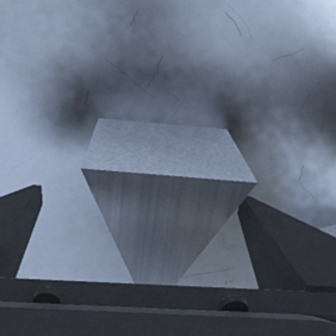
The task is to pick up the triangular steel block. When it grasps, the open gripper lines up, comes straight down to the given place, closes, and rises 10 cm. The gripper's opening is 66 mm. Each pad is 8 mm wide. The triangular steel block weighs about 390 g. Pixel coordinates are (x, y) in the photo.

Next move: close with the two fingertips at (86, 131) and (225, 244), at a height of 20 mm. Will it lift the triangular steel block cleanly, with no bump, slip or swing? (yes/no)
yes
